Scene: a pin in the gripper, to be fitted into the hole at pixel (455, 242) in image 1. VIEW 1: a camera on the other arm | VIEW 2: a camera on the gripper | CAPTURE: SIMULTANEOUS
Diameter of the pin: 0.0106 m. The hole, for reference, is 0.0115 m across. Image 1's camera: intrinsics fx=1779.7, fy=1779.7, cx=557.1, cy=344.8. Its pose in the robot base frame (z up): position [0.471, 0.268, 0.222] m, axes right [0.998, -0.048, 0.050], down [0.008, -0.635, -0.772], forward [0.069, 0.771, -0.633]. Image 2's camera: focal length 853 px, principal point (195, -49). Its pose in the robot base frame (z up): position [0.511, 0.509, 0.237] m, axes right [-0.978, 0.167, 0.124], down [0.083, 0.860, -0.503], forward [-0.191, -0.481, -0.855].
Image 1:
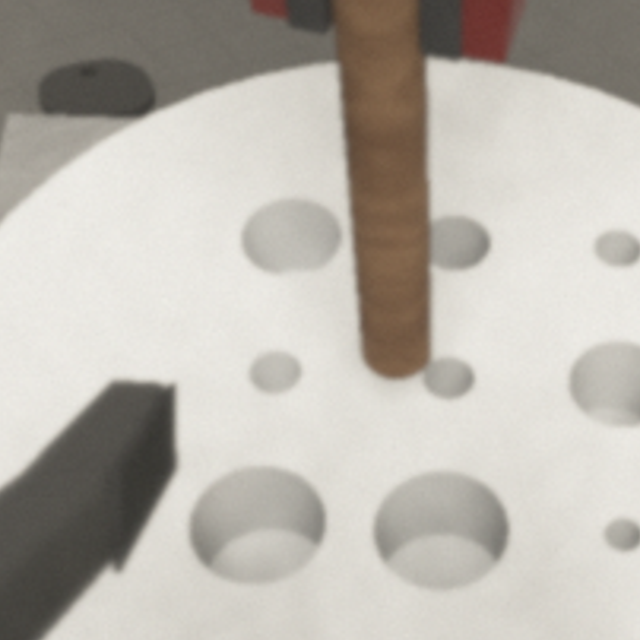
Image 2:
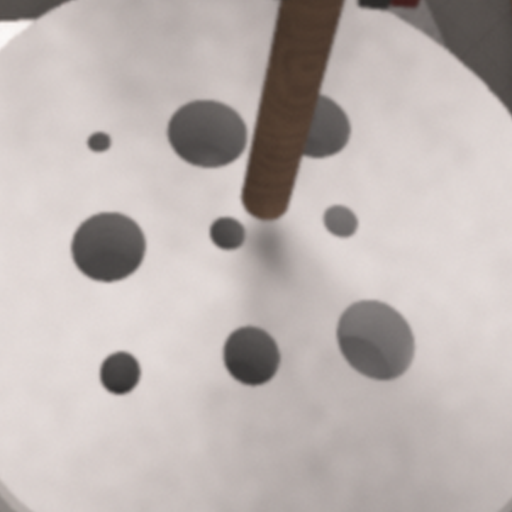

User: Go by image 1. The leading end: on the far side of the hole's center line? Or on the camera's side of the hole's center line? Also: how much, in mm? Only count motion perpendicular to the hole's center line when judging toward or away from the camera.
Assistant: 27.5 mm to the camera's side
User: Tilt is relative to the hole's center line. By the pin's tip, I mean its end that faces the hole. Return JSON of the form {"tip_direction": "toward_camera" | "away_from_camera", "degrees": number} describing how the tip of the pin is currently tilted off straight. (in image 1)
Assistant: {"tip_direction": "away_from_camera", "degrees": 3}
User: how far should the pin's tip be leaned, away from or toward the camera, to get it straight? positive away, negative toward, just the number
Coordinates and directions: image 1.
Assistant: -3°
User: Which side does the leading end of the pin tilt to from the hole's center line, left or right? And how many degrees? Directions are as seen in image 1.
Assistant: 0°
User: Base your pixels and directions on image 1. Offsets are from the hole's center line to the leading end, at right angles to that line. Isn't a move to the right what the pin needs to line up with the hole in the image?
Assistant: Yes
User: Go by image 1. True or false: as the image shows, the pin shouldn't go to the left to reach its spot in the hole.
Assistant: True
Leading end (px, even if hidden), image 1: (396, 352)
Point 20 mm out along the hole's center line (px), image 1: (455, 159)
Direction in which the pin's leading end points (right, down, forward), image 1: [-0.05, 0.53, 0.84]
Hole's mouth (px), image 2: (251, 355)
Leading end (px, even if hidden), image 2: (264, 201)
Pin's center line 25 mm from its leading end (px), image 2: (281, 130)
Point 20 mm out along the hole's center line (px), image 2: (265, 312)
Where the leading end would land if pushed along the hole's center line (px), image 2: (258, 221)
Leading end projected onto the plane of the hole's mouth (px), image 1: (398, 386)
